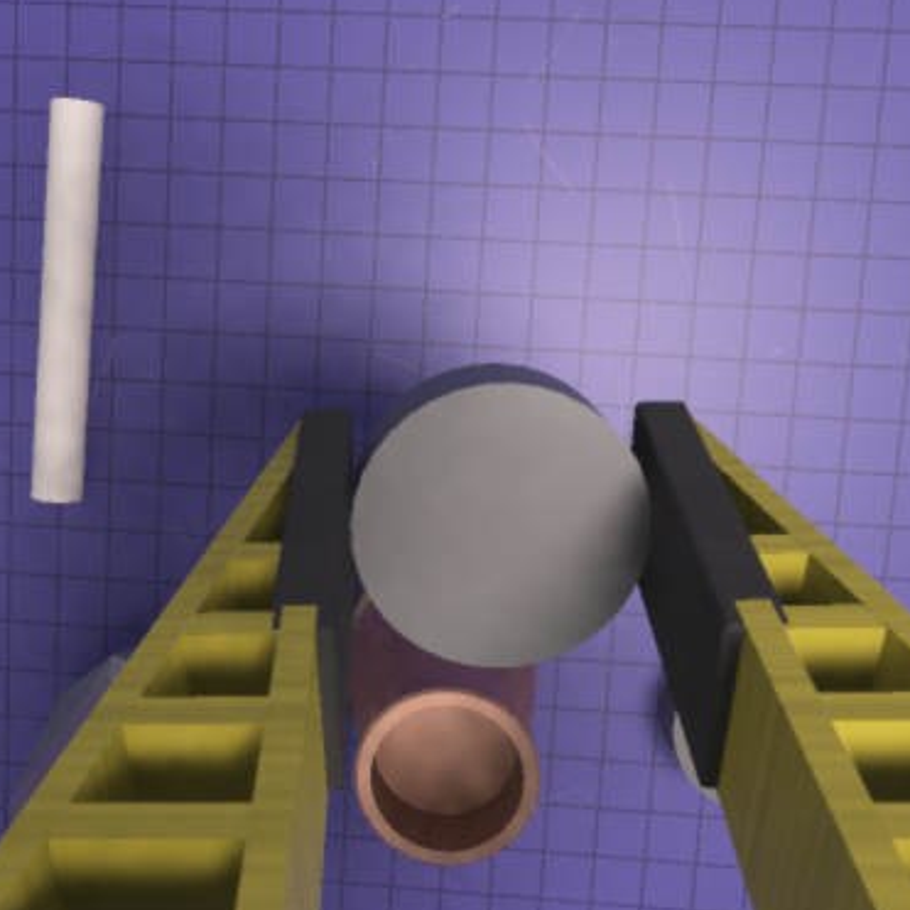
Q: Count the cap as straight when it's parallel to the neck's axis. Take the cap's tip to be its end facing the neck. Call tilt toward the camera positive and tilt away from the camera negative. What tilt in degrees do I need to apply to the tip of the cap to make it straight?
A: -8°

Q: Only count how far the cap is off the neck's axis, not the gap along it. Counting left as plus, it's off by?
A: -10.5 mm

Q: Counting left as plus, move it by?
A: 10.5 mm

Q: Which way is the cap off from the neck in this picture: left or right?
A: right

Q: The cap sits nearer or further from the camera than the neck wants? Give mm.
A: Nearer, 41.2 mm.

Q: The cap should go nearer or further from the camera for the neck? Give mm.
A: Further, 41.2 mm.

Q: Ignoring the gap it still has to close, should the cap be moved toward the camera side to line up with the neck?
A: No
